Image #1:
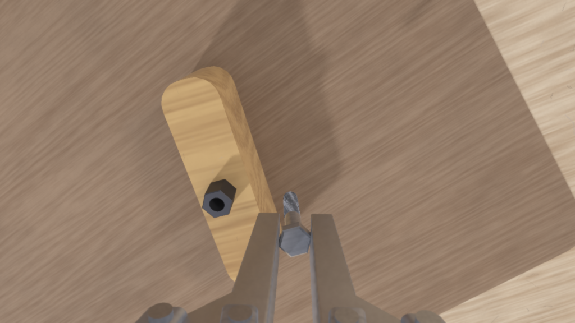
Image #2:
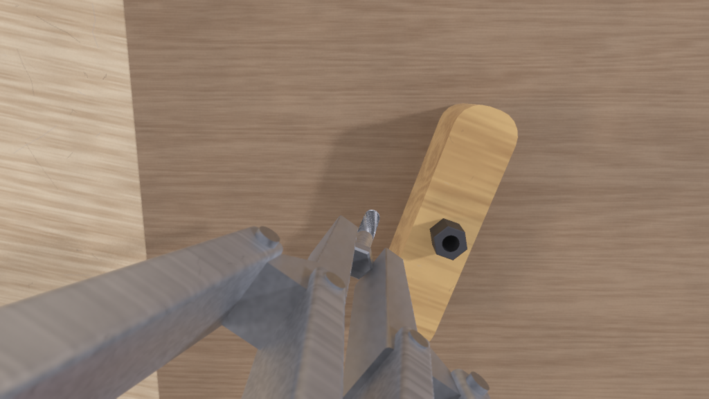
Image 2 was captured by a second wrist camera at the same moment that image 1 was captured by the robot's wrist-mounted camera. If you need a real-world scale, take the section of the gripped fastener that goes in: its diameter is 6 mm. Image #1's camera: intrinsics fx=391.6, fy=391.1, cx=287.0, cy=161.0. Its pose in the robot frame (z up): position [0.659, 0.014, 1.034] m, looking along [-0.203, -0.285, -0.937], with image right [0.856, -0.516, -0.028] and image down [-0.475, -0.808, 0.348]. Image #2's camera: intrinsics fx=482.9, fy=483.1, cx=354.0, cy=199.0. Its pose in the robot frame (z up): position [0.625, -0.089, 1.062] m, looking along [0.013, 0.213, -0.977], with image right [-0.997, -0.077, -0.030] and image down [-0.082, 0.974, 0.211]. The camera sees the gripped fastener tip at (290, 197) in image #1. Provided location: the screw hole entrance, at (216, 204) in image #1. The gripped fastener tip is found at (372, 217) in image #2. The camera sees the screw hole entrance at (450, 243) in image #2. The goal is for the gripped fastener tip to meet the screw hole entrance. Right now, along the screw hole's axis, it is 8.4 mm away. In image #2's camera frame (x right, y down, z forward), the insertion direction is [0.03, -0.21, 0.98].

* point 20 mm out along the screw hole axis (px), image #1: (206, 227)
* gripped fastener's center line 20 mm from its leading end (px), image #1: (292, 215)
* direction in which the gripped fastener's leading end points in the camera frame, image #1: [-0.03, -0.23, 0.97]
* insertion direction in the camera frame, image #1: [0.03, -0.35, 0.94]
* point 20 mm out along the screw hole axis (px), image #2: (460, 260)
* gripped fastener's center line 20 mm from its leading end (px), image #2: (365, 235)
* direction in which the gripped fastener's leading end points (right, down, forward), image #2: [0.15, -0.28, 0.95]
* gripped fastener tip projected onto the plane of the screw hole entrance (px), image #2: (371, 211)
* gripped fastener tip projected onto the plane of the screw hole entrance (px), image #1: (290, 189)
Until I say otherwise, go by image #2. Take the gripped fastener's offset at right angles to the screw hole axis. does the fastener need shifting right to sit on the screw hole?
yes
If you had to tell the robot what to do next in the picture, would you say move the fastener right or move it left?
I'd say move it right.
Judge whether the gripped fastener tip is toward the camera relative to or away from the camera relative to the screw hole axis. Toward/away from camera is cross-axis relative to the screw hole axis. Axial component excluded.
toward
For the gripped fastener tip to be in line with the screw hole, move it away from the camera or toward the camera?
away
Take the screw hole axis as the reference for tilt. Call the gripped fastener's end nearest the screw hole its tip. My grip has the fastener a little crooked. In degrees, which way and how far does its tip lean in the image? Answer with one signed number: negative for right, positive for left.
-8°
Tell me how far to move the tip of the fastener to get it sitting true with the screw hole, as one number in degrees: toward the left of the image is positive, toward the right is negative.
8°
